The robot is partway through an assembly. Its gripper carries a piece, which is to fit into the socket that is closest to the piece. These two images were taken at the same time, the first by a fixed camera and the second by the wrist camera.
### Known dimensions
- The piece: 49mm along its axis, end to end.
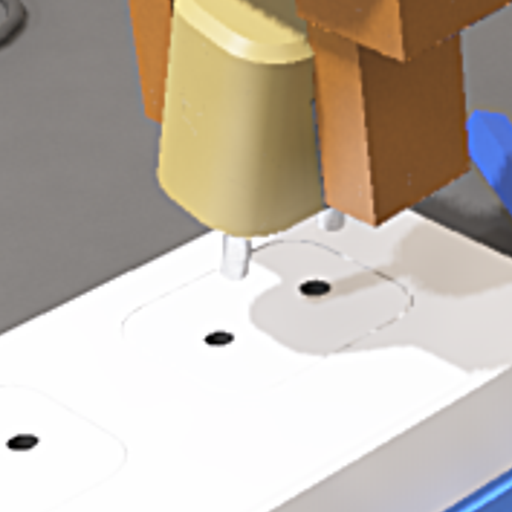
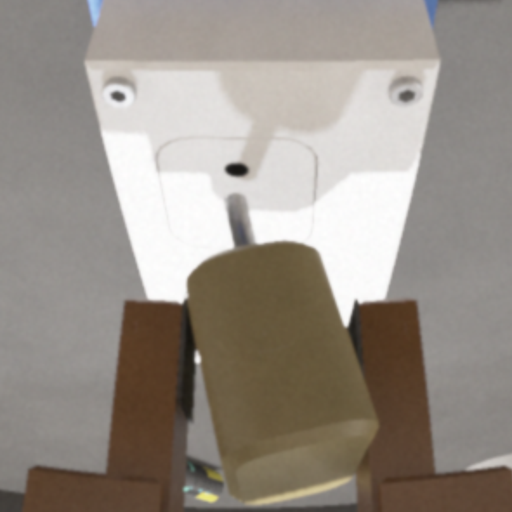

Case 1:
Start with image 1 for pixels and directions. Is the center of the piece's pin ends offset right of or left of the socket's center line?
Right

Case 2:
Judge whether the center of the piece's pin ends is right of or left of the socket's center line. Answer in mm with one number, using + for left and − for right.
-3

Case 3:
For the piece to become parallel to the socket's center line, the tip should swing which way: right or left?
Right

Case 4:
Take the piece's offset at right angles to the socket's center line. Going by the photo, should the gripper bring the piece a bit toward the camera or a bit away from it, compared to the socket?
A bit toward the camera, 2 mm.

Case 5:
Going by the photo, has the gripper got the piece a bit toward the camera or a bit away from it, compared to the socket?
A bit away from the camera, 2 mm.

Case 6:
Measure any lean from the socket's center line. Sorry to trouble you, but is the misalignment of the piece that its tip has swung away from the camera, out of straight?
Yes

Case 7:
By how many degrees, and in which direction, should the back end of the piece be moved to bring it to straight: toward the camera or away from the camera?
10°, away from the camera
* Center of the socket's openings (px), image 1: [267, 313]
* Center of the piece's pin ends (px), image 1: [282, 249]
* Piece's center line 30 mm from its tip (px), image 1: [304, 86]
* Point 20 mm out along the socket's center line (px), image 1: [261, 194]
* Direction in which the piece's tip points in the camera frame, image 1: [-0.17, 0.78, 0.60]
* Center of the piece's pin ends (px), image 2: [235, 227]
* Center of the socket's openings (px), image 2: [238, 199]
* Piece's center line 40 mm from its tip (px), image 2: [286, 425]
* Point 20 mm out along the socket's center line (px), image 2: [235, 285]
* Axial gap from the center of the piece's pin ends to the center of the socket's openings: 9 mm
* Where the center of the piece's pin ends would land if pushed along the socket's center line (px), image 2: [237, 188]
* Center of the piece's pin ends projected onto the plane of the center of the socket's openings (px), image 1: [285, 303]
